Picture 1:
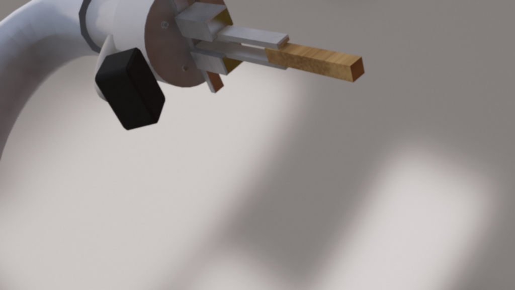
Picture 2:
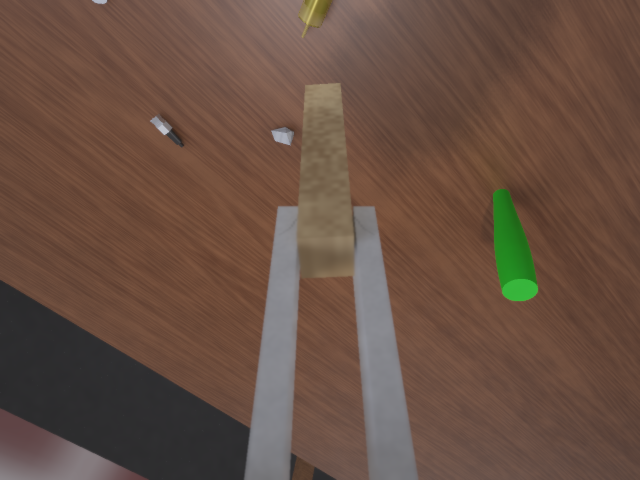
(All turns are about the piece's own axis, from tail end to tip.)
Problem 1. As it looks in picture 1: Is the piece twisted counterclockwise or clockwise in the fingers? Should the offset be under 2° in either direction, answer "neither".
clockwise

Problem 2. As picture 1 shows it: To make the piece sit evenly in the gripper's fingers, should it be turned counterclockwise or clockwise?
counterclockwise

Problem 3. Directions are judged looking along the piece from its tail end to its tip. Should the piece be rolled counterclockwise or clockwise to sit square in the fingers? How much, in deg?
clockwise, 4°
